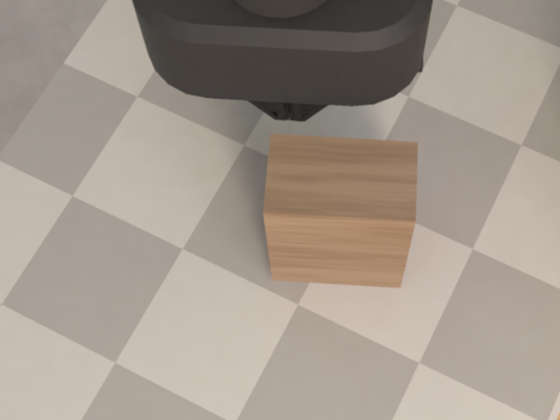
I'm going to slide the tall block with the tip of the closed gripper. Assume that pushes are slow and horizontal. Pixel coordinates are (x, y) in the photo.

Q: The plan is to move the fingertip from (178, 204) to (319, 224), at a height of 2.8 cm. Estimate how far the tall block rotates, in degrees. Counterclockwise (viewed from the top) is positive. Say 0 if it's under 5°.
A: 0
